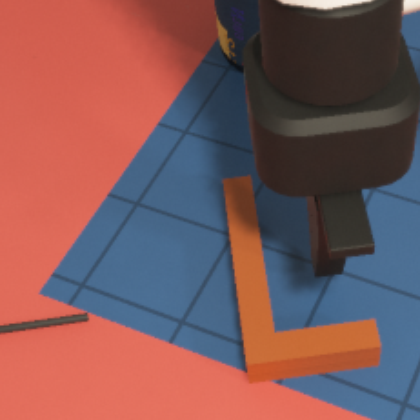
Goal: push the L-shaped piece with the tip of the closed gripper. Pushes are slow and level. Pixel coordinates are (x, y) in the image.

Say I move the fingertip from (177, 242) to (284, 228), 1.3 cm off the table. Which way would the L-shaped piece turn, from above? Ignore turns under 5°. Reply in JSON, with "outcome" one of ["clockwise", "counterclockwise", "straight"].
{"outcome": "clockwise"}
